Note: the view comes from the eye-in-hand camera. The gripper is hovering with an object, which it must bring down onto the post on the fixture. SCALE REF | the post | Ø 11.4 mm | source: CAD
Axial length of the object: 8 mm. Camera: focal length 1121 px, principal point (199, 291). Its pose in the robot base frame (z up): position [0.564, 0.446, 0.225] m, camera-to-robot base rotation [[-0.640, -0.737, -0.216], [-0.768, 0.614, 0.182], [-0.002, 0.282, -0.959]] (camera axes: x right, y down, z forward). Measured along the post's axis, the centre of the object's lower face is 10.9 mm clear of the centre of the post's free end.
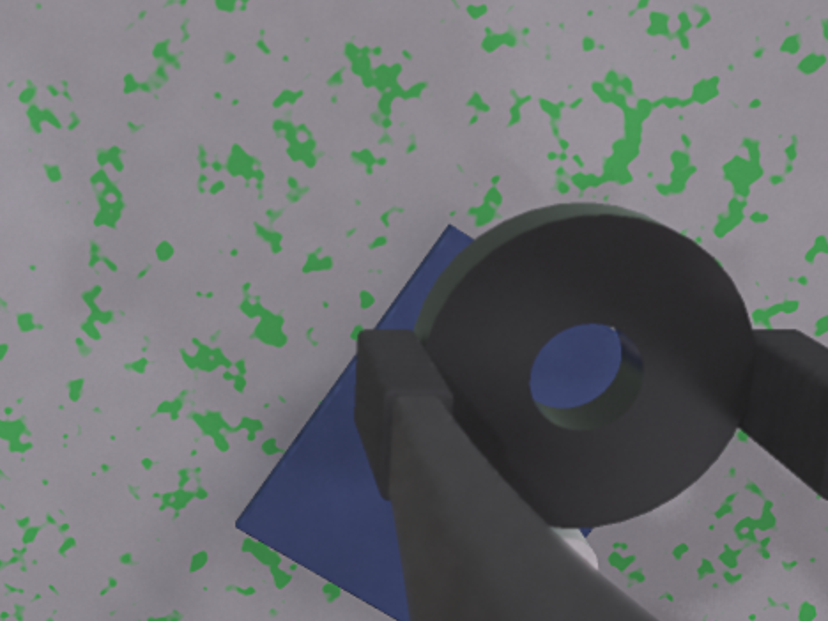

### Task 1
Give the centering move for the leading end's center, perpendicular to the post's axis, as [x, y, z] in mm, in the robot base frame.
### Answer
[-36.3, 21.1, 0.0]
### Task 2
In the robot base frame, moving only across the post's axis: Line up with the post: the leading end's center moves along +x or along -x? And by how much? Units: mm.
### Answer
-x, 36.3 mm
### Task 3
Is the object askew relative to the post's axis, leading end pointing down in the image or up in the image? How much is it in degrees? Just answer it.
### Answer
Down, 1°
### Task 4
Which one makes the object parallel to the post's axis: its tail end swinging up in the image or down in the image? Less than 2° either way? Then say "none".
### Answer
none
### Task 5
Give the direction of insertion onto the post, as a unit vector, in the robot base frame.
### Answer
[0.00, 0.00, -1.00]
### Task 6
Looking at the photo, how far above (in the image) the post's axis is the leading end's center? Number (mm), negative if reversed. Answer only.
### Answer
41.4
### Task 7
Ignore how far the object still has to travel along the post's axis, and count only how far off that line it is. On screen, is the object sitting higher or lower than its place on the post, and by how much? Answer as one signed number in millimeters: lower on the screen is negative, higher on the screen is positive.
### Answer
+41.4 mm
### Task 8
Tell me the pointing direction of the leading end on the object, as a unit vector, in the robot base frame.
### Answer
[-0.01, 0.01, -1.00]
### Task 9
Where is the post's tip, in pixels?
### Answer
(566, 574)
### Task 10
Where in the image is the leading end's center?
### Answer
(567, 357)
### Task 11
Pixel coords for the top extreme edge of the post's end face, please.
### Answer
(568, 552)
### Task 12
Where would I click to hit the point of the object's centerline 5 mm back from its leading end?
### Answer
(578, 369)
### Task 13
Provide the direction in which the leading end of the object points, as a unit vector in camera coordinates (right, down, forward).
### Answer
[0.00, -0.27, 0.96]
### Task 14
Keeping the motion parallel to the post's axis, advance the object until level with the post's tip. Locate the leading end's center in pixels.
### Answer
(545, 333)
